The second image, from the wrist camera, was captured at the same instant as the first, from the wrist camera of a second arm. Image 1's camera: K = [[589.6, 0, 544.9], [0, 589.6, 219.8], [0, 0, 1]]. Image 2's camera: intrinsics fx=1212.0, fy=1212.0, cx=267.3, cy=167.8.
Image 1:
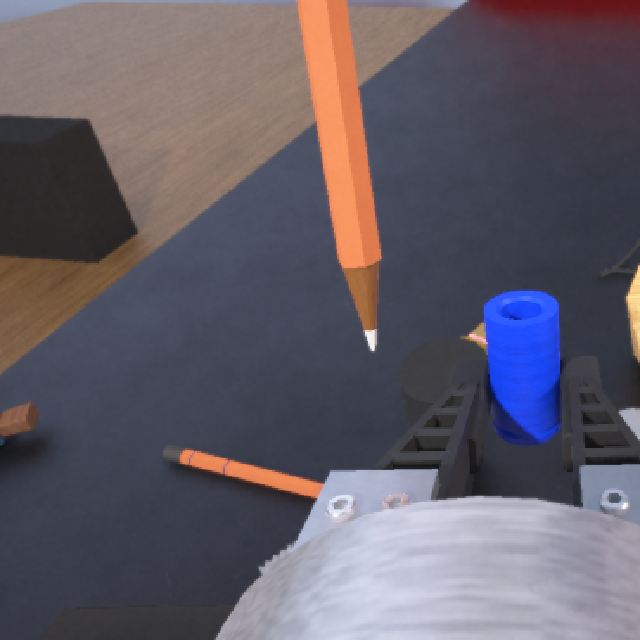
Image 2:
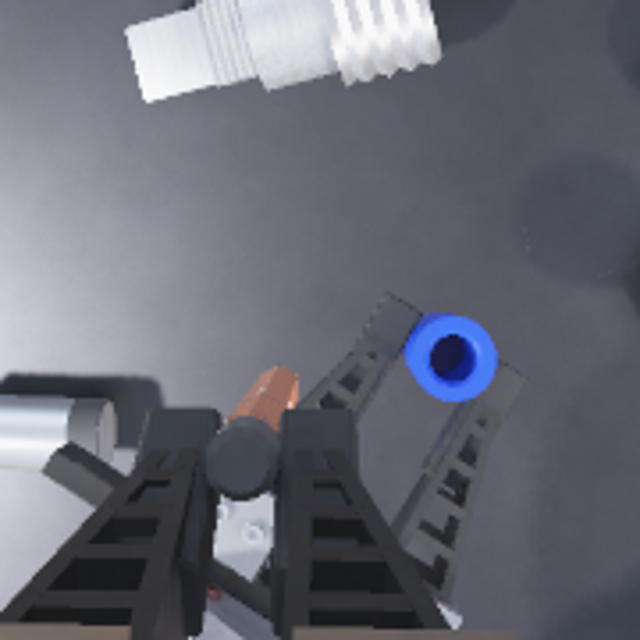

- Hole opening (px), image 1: (521, 307)
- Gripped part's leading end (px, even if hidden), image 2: (283, 378)
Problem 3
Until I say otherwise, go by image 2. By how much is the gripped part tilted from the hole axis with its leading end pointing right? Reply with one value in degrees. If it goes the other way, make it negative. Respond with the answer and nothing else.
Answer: -1
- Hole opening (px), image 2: (453, 358)
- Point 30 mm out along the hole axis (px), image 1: (513, 176)
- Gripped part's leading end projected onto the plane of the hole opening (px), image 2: (283, 376)
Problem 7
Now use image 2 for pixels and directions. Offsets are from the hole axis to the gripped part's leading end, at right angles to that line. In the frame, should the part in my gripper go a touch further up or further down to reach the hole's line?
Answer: up
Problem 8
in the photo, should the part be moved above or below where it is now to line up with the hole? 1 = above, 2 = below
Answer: 1
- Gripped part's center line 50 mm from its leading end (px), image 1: (333, 78)
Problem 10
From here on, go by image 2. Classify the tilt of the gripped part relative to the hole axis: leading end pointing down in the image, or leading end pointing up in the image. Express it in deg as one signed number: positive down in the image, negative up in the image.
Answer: 0
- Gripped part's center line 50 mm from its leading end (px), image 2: (270, 403)
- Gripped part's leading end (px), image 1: (373, 349)
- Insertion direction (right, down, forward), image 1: [0.04, 0.94, 0.34]
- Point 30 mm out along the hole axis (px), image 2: (469, 370)
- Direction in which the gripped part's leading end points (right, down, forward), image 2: [0.05, 0.09, 0.99]
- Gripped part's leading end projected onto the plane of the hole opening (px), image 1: (375, 363)
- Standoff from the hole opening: 3 mm
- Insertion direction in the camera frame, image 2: [0.06, 0.09, 0.99]
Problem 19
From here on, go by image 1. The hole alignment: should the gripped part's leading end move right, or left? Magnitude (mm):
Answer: Right, 30 mm
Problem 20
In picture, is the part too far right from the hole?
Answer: No
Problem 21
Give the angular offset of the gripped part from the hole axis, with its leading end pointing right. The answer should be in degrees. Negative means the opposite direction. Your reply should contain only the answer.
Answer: 0
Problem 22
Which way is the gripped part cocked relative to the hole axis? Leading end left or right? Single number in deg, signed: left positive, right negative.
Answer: 0
